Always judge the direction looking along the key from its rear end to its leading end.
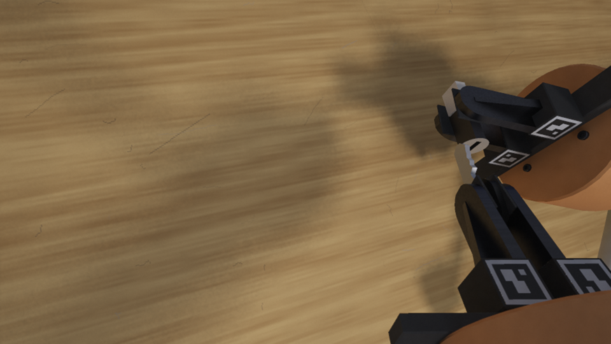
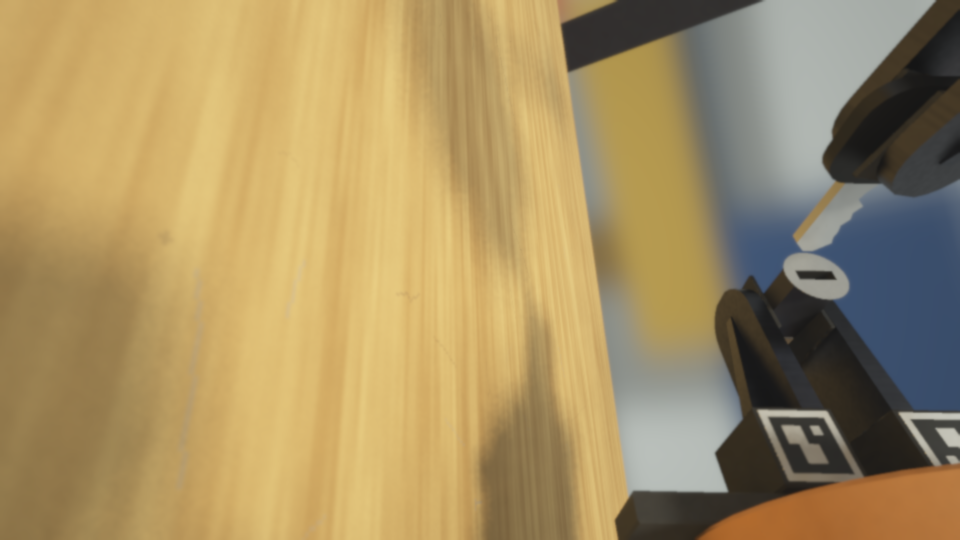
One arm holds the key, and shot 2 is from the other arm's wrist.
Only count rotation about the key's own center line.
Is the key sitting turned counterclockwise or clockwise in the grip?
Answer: Clockwise
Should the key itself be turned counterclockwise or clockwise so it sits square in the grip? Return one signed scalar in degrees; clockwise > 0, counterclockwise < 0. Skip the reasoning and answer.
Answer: -11
